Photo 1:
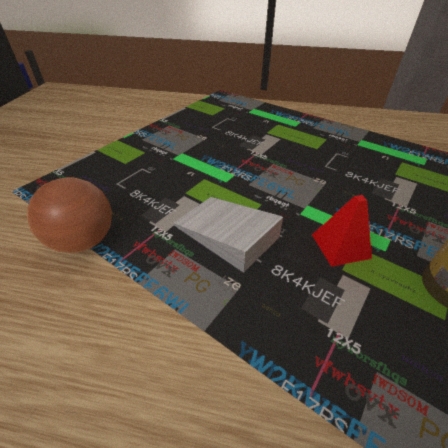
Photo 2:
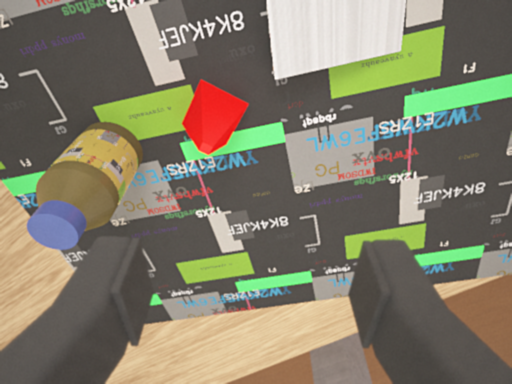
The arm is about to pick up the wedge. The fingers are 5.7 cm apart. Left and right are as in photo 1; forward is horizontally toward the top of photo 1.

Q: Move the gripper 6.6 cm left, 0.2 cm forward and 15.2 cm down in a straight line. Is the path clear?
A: Yes
